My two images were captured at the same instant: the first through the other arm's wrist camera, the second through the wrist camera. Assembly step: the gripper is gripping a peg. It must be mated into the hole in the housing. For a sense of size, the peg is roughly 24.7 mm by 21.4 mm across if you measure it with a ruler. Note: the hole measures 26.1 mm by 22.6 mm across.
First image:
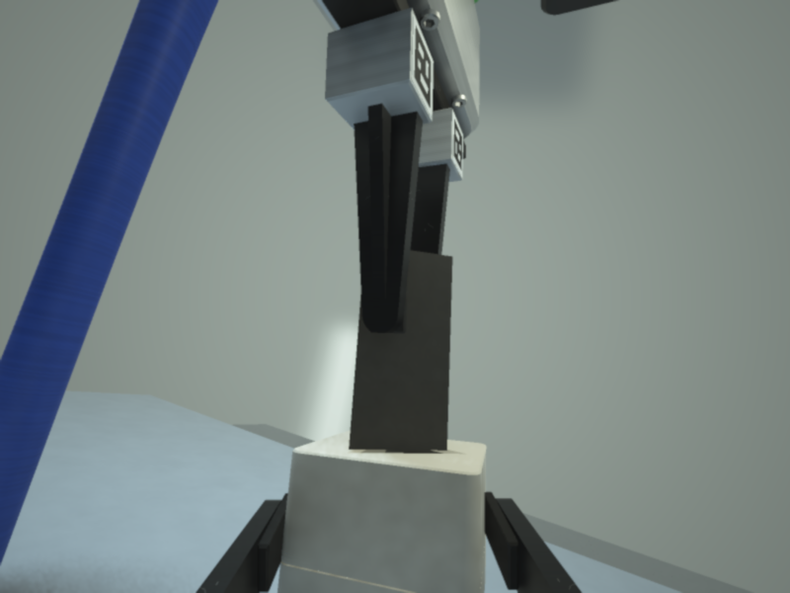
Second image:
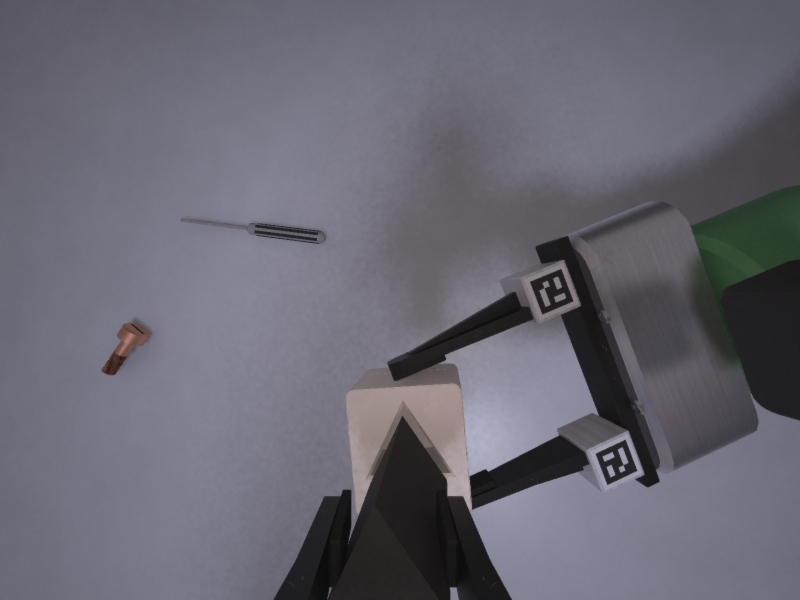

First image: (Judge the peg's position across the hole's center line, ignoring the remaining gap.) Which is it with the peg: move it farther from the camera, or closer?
Move it closer to the camera, 1.1 mm.

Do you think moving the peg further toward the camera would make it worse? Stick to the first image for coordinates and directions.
No

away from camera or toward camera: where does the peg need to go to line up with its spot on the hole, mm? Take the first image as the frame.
toward camera, 1.1 mm

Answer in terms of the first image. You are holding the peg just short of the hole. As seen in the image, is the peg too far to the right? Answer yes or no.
No

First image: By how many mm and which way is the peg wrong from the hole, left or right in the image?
2.0 mm left

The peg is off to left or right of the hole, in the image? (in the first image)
Left
